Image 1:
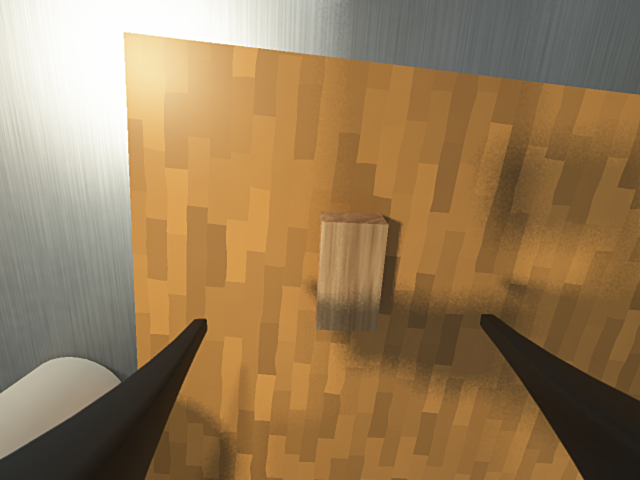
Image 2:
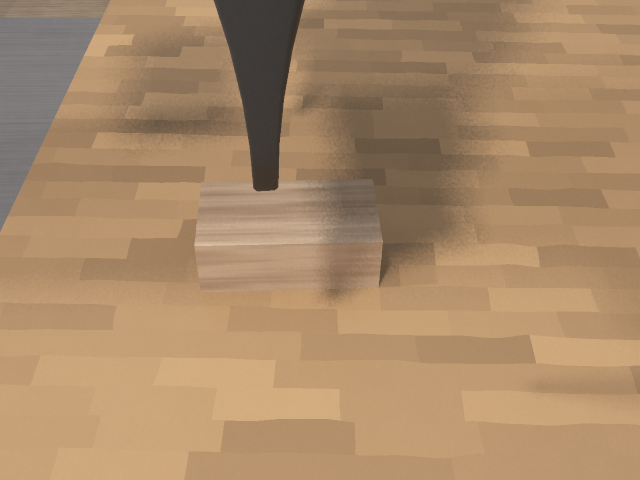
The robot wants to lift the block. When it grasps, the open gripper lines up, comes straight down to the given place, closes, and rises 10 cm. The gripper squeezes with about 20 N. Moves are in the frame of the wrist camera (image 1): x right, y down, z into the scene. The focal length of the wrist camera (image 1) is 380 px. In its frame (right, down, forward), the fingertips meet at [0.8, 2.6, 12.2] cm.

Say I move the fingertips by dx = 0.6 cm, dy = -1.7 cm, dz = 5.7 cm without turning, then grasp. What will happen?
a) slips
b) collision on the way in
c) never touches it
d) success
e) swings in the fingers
d
